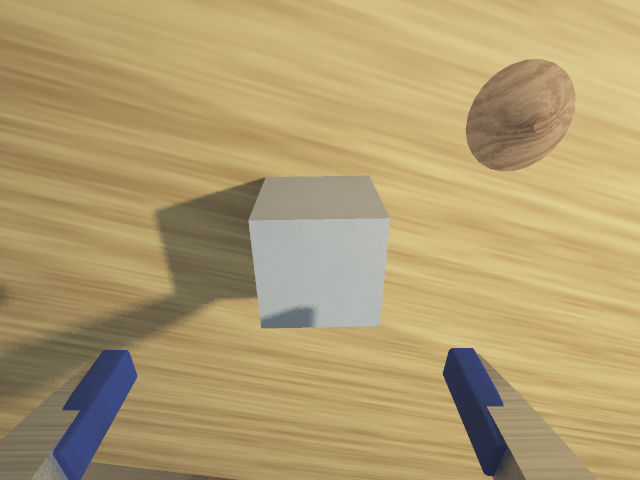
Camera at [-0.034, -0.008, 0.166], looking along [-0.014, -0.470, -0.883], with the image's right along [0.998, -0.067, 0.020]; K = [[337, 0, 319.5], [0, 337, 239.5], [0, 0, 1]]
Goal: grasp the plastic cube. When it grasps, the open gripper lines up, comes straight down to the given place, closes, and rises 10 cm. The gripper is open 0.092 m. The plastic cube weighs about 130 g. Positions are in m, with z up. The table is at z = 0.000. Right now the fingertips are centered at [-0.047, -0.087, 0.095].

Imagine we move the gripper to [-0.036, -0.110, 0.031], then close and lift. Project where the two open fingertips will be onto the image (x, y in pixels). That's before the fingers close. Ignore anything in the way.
[232, 291] and [417, 291]

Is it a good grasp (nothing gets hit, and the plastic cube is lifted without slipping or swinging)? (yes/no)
yes
